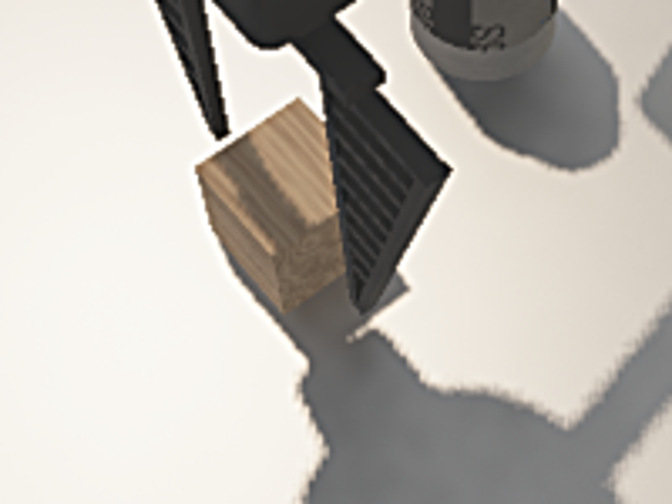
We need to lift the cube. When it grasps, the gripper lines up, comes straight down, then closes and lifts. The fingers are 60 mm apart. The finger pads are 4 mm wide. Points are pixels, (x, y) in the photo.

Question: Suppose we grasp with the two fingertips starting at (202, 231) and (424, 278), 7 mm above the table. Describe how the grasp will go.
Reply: It slips out as the fingers close.
